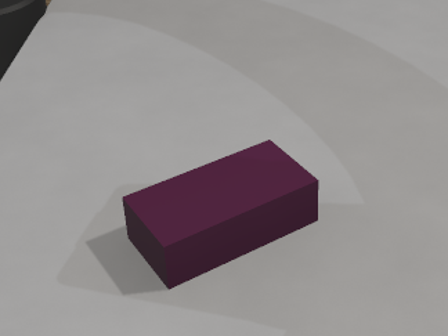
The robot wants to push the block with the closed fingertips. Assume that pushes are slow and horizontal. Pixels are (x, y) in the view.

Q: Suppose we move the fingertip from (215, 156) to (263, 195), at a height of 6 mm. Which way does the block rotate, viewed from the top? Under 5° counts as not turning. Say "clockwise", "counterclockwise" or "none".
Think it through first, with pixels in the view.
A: In the view, it goes mostly right.
The center of mass is at (222, 209). Projected to the push's height, it's at (223, 220).
The push's line passes above the center of mass.
Pushing right, above the center of mass, turns it clockwise.
Answer: clockwise
